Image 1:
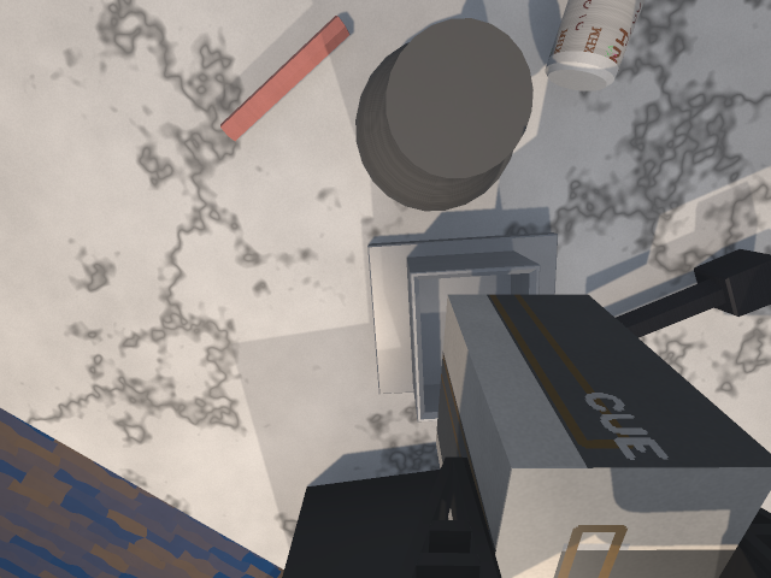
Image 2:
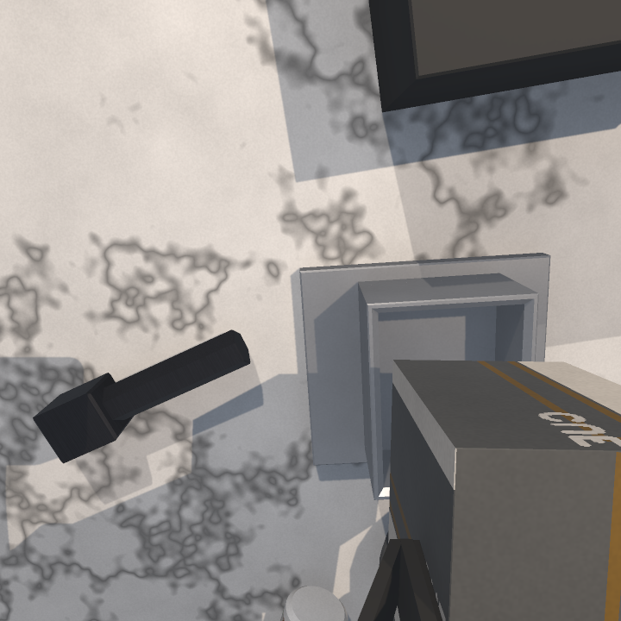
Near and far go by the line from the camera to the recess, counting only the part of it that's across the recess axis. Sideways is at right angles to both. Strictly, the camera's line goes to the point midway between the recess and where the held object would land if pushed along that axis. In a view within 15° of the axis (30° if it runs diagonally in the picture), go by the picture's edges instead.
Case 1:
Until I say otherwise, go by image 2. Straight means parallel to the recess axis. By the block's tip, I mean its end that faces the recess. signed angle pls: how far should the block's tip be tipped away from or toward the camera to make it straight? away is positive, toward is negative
-9°

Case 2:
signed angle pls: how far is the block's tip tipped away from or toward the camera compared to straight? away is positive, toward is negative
+9°

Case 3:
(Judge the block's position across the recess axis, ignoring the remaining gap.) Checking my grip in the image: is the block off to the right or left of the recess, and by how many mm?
Left, 4.5 mm

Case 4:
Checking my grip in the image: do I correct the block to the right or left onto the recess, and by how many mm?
Right, 4.5 mm

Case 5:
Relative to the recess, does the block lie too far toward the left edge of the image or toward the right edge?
It lies too far toward the left edge.

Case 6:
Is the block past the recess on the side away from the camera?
Yes

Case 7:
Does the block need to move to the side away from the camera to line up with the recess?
No

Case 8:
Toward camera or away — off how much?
2.8 mm away from the camera.

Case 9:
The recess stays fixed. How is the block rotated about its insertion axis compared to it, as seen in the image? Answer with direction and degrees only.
clockwise 4 degrees

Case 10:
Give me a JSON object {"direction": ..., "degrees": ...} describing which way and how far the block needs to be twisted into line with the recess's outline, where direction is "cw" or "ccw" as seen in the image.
{"direction": "ccw", "degrees": 4}
